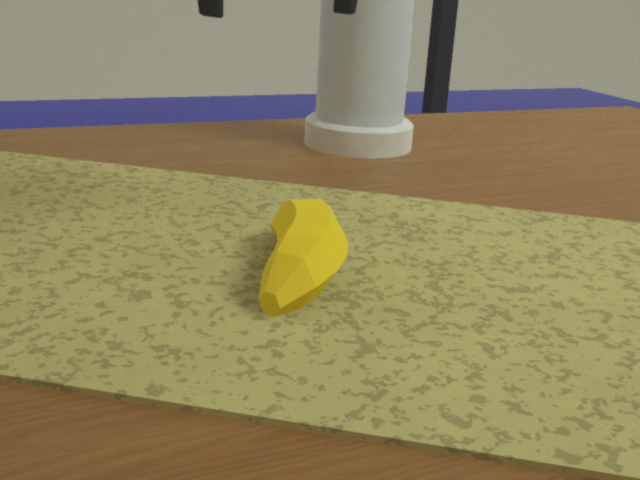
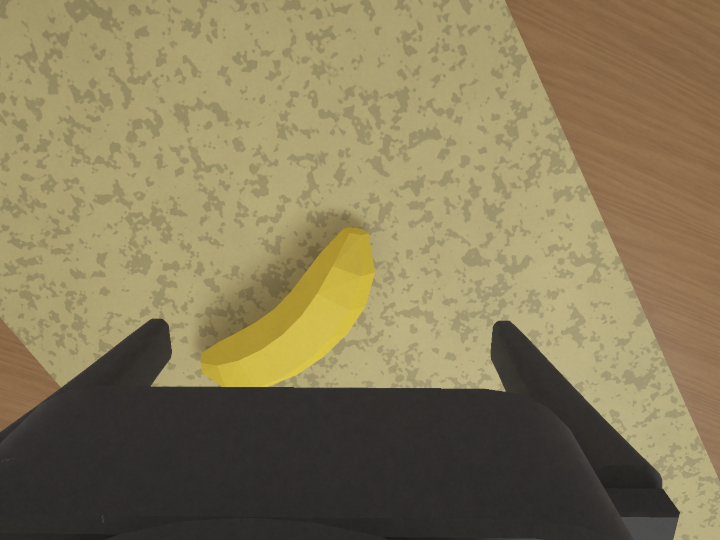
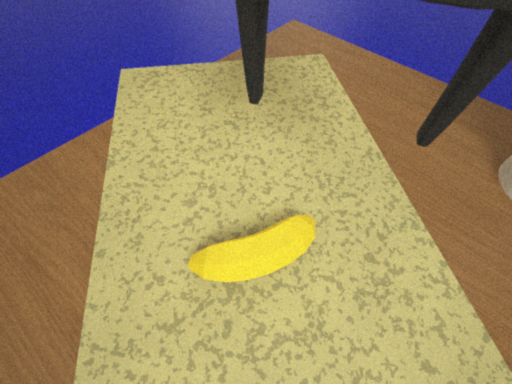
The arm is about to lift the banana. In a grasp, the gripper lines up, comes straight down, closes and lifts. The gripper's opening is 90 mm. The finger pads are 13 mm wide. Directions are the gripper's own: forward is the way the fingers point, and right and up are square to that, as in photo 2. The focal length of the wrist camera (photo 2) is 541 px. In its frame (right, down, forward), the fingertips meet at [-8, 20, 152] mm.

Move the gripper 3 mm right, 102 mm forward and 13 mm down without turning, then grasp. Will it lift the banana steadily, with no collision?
No

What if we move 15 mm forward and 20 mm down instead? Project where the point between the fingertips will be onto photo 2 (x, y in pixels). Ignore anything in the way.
[334, 374]

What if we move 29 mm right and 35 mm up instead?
[439, 219]

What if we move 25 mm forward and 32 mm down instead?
[336, 391]
